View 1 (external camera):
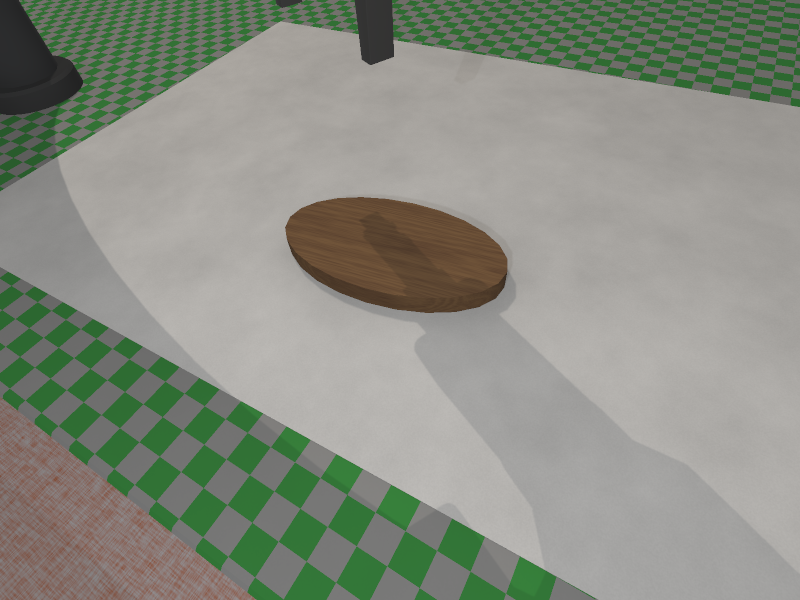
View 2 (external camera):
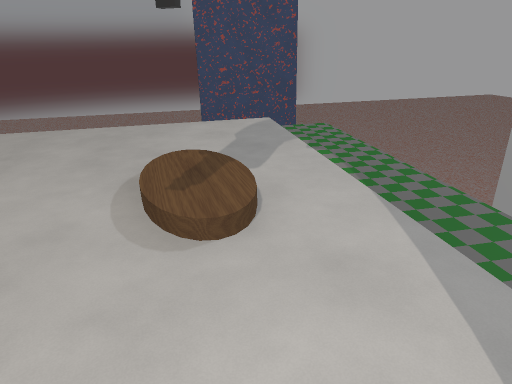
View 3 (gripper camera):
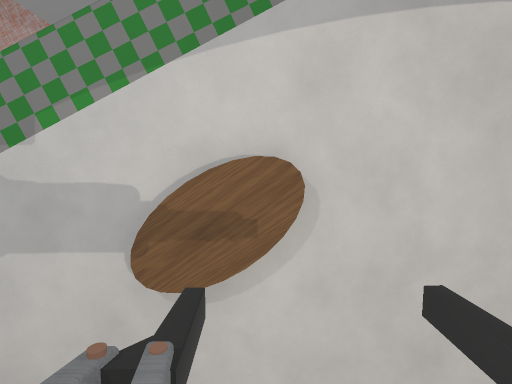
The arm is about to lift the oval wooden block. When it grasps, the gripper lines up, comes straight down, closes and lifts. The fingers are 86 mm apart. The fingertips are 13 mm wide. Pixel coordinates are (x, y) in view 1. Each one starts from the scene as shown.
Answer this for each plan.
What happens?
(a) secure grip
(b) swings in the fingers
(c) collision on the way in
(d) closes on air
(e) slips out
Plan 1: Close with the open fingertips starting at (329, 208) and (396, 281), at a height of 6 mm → c
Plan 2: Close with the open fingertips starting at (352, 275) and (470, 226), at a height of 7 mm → c
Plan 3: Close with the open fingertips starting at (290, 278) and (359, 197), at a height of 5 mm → a
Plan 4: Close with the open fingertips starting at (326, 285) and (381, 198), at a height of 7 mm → a
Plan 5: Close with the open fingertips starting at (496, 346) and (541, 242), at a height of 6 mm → d
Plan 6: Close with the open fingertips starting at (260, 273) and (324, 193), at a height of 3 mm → e
